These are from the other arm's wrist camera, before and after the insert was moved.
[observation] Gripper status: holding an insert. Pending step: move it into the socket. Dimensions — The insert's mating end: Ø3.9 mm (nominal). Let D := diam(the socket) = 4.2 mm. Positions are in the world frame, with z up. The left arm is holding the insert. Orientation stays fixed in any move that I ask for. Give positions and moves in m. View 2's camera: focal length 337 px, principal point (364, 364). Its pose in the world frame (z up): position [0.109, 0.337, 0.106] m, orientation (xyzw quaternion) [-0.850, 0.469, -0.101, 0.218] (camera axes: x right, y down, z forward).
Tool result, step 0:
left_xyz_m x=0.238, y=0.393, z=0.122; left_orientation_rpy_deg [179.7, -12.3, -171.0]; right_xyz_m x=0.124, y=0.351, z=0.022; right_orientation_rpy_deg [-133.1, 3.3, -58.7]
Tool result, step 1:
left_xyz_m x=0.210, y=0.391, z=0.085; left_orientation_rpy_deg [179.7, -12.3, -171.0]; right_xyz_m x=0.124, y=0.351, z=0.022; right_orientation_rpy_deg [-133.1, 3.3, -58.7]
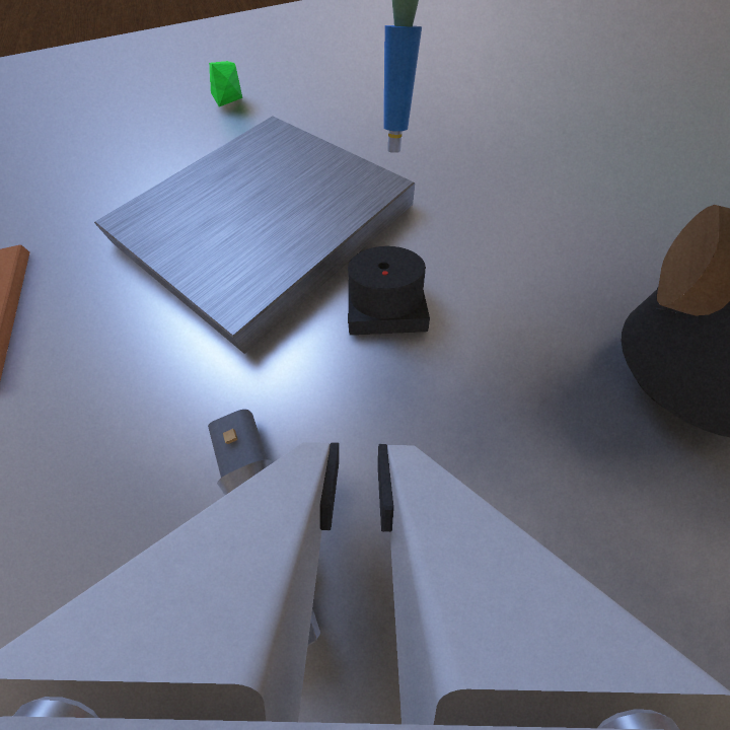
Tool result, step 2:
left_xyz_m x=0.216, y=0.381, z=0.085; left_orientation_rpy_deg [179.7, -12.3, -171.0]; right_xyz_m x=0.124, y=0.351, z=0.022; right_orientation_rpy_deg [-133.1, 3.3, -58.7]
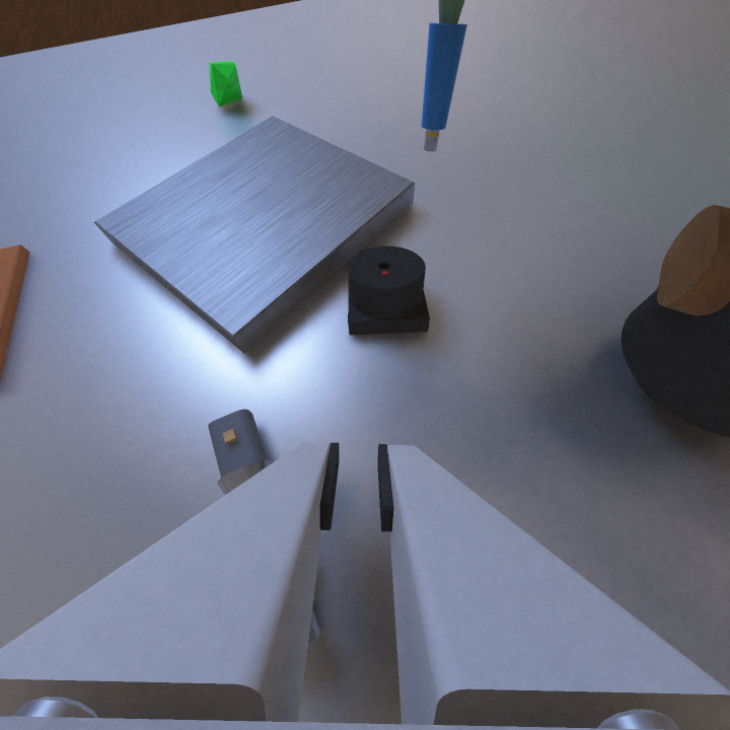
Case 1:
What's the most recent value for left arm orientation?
[179.7, -12.3, -171.0]

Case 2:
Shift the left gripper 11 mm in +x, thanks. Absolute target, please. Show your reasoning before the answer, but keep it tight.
Now at x=0.216, y=0.381, z=0.085
Move by x=0.011, y=0.000, z=0.000
x: 0.216 + 0.011 = 0.227
y: 0.381 + 0.000 = 0.381
z: 0.085 + 0.000 = 0.085
So: x=0.227, y=0.381, z=0.085
